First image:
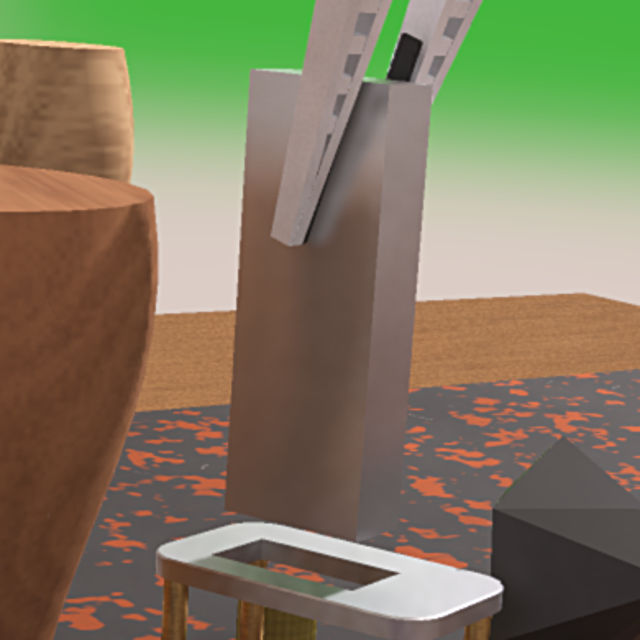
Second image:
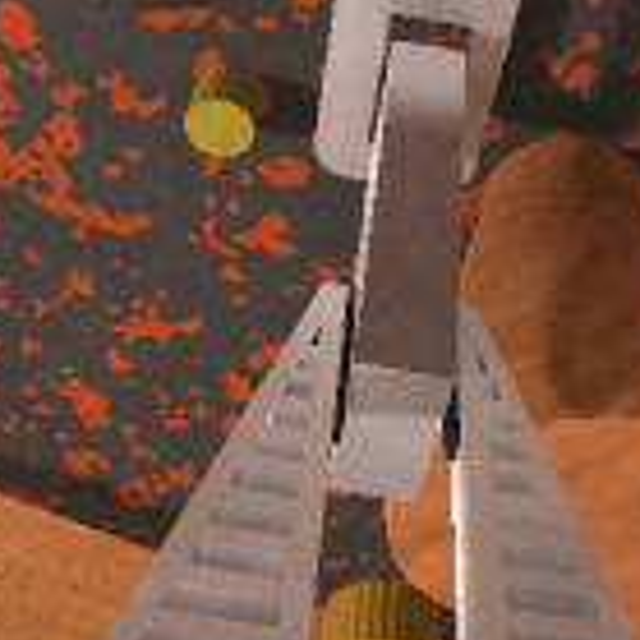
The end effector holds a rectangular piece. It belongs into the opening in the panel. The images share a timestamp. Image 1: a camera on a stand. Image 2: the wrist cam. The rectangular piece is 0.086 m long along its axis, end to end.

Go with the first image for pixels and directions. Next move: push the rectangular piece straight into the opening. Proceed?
Yes. It's lined up and straight, so push it straight in.
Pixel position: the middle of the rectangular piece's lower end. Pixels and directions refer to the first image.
(310, 519)
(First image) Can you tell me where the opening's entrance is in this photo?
(305, 563)
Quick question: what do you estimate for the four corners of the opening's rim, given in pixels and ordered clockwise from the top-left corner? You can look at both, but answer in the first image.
(210, 554), (262, 538), (401, 573), (352, 591)
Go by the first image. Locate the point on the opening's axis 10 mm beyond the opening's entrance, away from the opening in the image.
(308, 514)
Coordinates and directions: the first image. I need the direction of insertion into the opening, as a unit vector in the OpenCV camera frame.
[-0.08, 0.97, 0.22]
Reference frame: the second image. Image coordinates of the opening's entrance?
(418, 86)
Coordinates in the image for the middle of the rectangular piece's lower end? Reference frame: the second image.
(416, 109)
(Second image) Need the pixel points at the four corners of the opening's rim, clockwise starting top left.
(390, 13), (472, 27), (442, 154), (367, 141)
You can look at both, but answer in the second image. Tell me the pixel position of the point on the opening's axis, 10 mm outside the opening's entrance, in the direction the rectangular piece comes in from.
(415, 113)
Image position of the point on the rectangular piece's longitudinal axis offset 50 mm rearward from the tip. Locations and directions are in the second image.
(402, 275)
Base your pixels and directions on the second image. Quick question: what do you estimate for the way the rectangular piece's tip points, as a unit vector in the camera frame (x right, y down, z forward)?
[0.10, -0.64, 0.76]
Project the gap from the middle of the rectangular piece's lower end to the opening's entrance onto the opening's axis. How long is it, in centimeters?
0.92 cm
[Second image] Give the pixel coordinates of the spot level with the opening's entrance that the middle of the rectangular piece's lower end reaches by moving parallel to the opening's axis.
(418, 84)
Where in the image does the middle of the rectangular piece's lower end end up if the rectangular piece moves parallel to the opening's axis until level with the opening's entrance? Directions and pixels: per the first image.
(307, 564)
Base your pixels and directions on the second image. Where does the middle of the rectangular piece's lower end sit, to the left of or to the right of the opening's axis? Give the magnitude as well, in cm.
0.00 cm
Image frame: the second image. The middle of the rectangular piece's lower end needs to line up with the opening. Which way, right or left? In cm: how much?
0.00 cm
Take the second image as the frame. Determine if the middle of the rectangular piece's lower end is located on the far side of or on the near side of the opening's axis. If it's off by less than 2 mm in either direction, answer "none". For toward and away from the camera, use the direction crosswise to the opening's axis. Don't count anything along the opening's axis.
none
